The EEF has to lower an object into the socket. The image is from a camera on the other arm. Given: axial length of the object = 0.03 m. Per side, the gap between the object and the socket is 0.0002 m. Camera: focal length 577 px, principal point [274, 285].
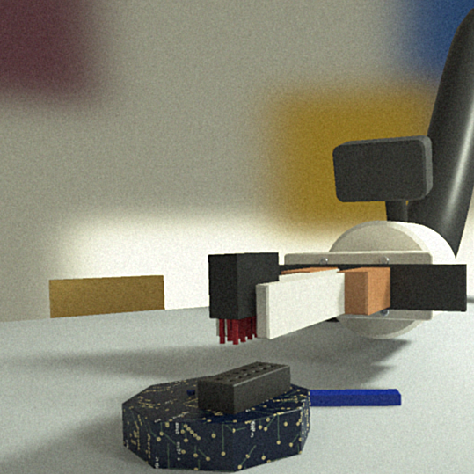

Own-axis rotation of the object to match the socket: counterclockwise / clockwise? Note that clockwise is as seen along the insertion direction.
clockwise

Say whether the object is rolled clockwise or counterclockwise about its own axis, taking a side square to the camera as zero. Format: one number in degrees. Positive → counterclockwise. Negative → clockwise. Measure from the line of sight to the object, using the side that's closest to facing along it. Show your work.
Across its bottom, its midline runs from [239, 337] to [255, 338]
Square to the camera, that would run from [237, 338] to [256, 337]
So it's rolled about 29° clockwise
So: -29

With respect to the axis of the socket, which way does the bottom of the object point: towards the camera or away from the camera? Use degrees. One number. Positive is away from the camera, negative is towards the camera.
0

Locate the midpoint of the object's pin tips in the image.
[247, 338]

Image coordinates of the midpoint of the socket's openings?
[246, 372]

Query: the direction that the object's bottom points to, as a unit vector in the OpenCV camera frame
[0.02, 1.00, 0.07]

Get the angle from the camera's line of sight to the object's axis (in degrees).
81°

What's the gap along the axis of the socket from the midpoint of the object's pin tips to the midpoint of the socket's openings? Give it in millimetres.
12.6 mm

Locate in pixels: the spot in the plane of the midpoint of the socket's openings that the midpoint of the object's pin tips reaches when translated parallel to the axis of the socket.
[247, 373]
